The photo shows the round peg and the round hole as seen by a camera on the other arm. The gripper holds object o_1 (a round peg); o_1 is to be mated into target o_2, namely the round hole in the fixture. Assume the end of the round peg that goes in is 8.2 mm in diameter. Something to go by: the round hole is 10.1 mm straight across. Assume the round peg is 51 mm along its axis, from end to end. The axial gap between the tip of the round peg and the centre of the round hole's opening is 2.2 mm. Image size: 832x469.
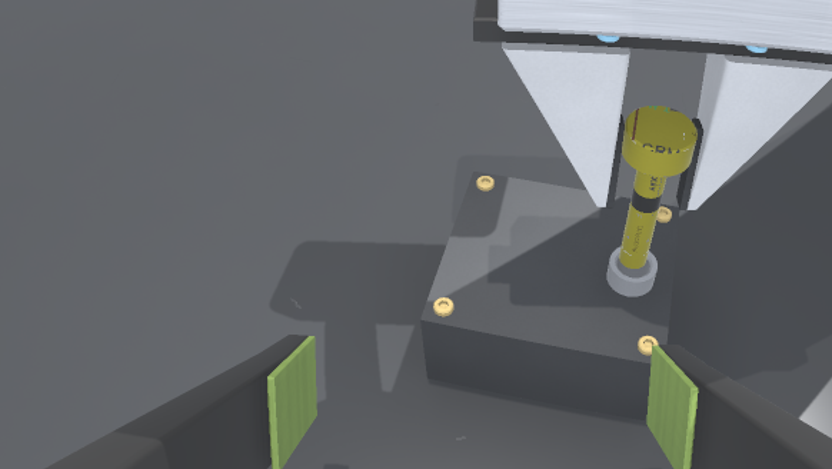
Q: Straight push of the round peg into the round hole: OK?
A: Yes. It's lined up and straight, so guide it straight in.
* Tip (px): (632, 258)
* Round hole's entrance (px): (633, 263)
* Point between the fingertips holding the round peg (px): (645, 203)
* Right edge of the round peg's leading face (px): (646, 261)
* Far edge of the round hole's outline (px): (636, 250)
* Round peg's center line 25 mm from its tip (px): (646, 199)
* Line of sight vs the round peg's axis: 41.1°
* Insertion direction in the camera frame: [-0.04, 0.66, 0.75]
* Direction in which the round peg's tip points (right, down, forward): [-0.04, 0.66, 0.75]
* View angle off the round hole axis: 40.8°
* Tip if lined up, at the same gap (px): (634, 258)
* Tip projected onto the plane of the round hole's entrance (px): (631, 263)
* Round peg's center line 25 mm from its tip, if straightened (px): (646, 199)
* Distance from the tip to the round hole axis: 1 mm
